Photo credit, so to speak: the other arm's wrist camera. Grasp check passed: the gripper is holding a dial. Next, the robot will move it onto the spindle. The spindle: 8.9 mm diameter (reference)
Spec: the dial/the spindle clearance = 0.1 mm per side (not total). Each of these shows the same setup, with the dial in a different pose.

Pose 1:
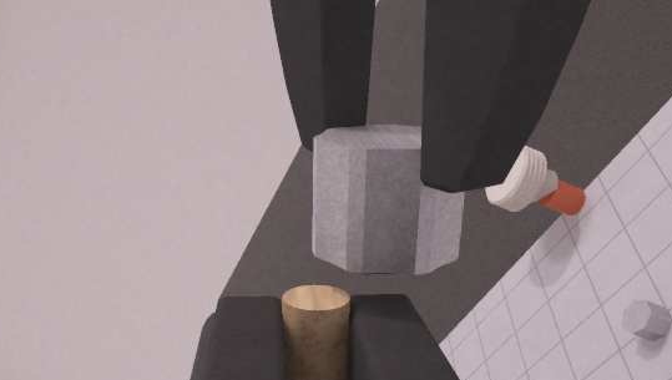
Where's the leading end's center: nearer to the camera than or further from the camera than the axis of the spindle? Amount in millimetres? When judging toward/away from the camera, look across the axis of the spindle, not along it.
Further, 6.7 mm
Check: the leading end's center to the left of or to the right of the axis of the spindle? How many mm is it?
Right, 8.9 mm
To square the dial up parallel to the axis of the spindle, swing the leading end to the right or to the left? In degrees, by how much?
0°
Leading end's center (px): (384, 252)
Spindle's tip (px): (316, 297)
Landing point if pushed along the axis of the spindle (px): (382, 281)

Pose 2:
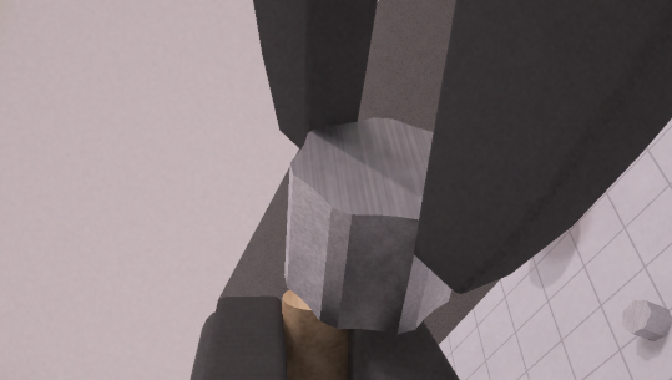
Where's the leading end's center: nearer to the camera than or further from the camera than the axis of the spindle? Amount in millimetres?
Nearer, 6.4 mm
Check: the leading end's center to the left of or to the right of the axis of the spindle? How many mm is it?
Right, 6.3 mm
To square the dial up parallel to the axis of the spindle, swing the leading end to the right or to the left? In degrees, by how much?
Right, 4°
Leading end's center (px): (367, 277)
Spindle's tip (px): (316, 297)
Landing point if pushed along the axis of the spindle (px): (365, 318)

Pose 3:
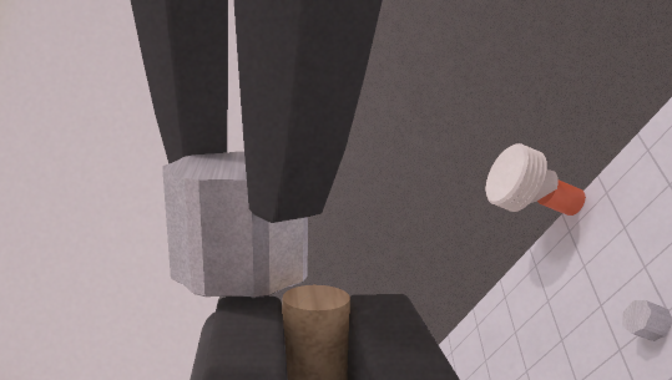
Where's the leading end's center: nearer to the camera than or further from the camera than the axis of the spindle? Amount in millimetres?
Further, 8.8 mm
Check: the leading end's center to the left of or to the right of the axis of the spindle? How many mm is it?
Left, 10.5 mm
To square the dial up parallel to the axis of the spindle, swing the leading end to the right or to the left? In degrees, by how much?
0°
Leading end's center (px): (239, 273)
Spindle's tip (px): (316, 297)
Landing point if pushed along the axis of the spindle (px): (239, 274)

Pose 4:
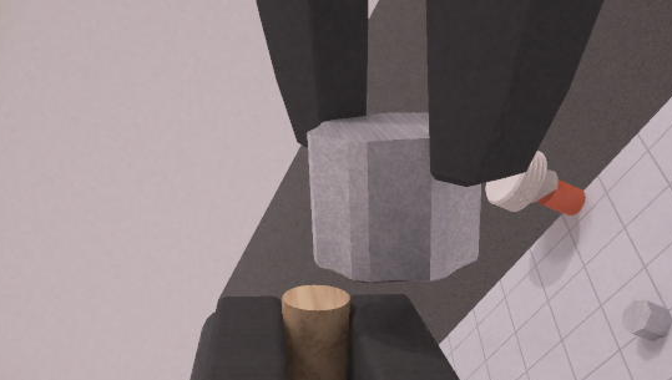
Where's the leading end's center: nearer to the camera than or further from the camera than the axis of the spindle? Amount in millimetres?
Nearer, 2.7 mm
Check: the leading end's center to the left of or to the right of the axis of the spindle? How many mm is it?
Right, 9.7 mm
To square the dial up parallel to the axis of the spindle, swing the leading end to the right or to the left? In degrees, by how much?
Left, 3°
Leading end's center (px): (394, 255)
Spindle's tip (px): (316, 297)
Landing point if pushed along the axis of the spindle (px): (391, 308)

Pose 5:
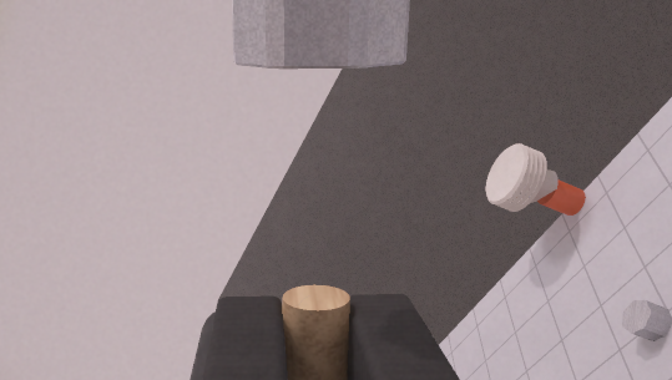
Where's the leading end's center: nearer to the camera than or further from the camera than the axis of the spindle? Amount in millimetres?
0.0 mm
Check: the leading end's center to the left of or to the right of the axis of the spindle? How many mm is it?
0.0 mm
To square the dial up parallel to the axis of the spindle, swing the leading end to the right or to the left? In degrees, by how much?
0°
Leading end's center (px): (319, 63)
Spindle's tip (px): (316, 297)
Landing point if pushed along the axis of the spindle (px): (316, 297)

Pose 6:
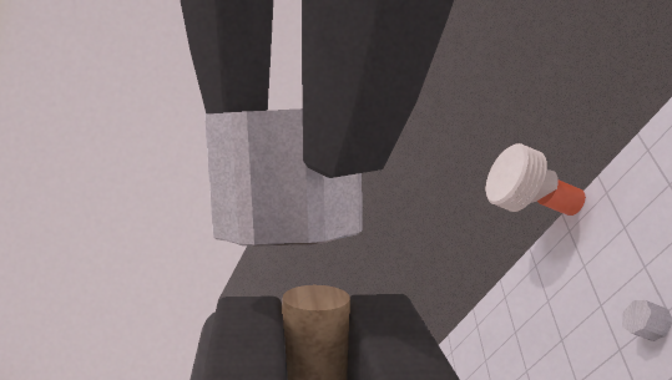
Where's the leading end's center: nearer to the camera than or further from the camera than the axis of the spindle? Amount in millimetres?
Further, 3.5 mm
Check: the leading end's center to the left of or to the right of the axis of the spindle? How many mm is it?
Left, 3.8 mm
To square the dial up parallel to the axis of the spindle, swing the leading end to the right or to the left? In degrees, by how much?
Left, 2°
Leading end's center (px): (287, 233)
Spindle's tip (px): (316, 297)
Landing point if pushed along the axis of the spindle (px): (287, 287)

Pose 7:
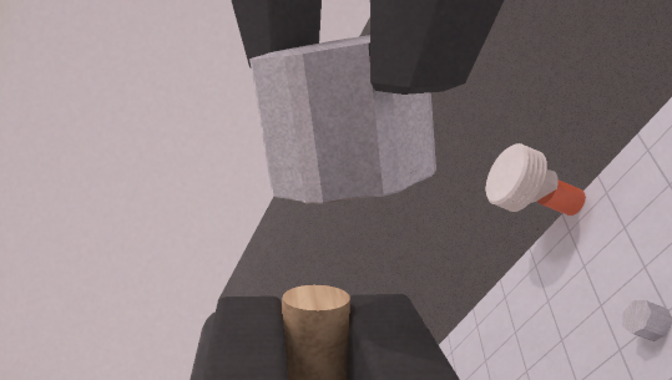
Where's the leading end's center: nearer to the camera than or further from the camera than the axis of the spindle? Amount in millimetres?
Nearer, 1.3 mm
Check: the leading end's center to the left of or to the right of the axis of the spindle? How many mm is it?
Right, 4.2 mm
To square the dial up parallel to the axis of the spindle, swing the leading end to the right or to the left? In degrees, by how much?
Left, 8°
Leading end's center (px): (352, 180)
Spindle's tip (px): (316, 297)
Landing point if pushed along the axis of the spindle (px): (348, 301)

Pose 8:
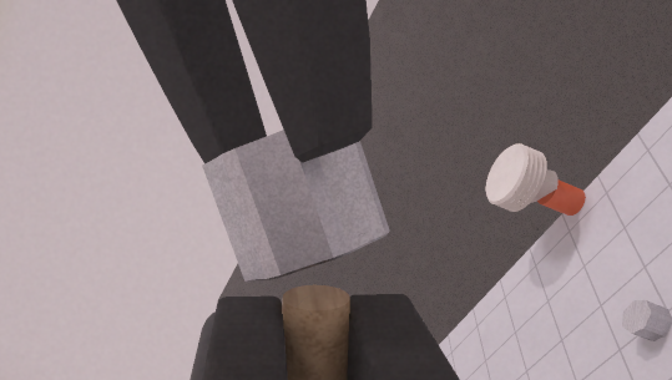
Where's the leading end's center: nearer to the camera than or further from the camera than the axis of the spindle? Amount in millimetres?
0.0 mm
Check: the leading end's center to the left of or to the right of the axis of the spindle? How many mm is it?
Right, 0.1 mm
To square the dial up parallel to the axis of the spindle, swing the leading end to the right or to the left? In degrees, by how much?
Left, 20°
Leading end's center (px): (317, 256)
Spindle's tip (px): (316, 297)
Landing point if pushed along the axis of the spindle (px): (316, 297)
